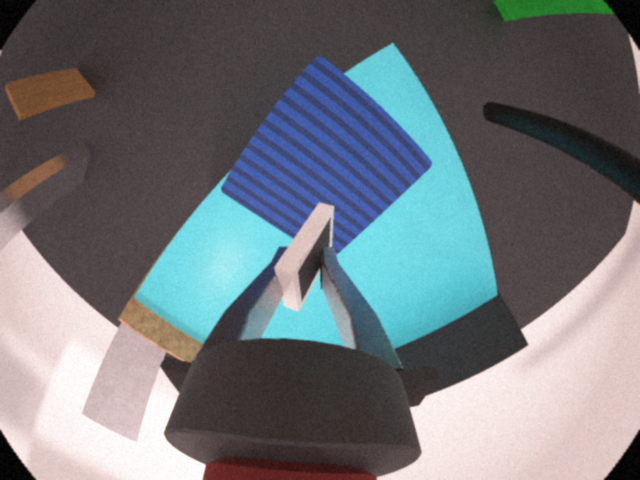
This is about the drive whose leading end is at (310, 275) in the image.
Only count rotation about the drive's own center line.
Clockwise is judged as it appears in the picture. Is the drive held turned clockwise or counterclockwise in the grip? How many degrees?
clockwise, 23 degrees
